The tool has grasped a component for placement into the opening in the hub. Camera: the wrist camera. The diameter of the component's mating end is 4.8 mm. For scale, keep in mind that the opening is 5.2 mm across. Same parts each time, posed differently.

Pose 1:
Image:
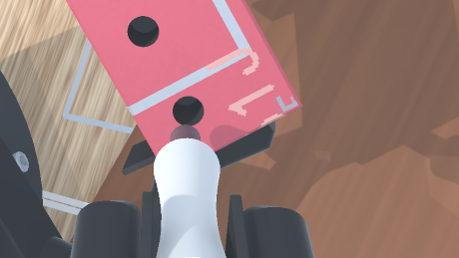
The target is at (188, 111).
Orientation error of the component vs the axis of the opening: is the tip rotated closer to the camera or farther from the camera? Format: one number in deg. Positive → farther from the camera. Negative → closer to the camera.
-2.0
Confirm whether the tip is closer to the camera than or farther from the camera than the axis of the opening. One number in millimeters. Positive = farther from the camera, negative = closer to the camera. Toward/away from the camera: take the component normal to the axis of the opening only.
2.3
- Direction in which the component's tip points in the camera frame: [0.05, -0.18, 0.98]

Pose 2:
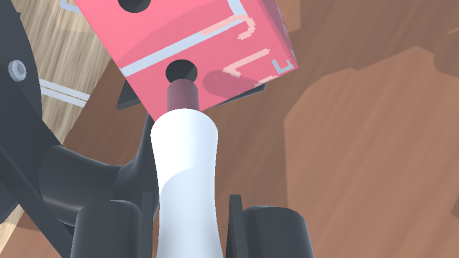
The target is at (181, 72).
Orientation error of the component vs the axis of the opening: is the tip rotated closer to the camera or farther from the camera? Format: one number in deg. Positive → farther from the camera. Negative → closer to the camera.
-0.1
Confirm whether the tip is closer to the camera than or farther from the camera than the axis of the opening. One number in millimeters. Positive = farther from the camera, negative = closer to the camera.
-0.2
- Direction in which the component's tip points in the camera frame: [0.03, -0.43, 0.90]

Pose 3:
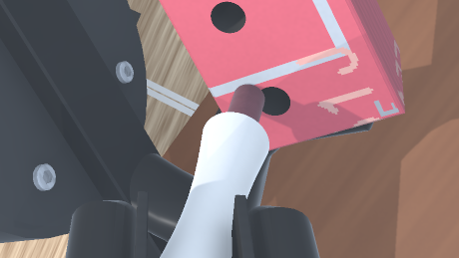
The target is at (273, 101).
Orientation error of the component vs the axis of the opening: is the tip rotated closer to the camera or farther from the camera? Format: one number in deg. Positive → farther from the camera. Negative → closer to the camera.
0.1
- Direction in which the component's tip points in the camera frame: [0.30, -0.41, 0.86]

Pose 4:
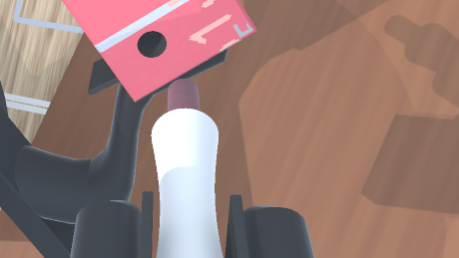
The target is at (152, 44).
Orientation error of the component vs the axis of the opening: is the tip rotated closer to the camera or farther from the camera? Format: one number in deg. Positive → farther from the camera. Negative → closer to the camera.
-1.8
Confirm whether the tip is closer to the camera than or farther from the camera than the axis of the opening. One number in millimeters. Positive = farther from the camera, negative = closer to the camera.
0.9
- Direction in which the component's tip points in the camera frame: [0.04, -0.43, 0.90]

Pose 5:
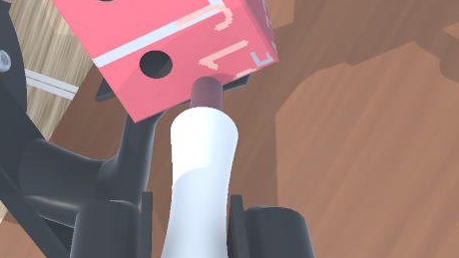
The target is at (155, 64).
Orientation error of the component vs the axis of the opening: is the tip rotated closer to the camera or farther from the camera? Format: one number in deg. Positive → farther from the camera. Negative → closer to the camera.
-0.8
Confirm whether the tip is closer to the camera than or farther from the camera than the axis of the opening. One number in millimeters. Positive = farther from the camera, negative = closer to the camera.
2.9
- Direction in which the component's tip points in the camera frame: [0.13, -0.44, 0.89]

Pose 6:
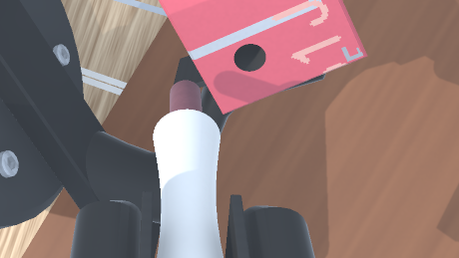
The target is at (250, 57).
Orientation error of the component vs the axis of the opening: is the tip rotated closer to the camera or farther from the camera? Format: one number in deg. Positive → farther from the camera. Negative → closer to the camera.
0.6
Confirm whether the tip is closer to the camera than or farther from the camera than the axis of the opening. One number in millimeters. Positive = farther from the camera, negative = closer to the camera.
0.6
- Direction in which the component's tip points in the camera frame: [0.04, -0.42, 0.91]

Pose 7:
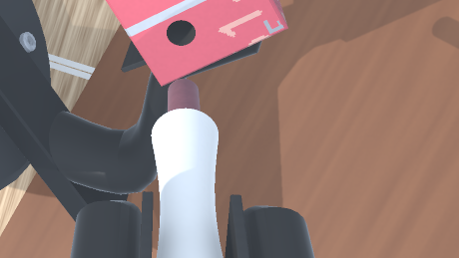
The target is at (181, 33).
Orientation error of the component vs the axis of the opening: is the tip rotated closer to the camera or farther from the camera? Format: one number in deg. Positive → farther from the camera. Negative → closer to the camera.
0.0
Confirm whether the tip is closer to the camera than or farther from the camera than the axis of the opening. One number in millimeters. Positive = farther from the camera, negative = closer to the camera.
0.0
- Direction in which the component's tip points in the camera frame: [0.04, -0.43, 0.90]
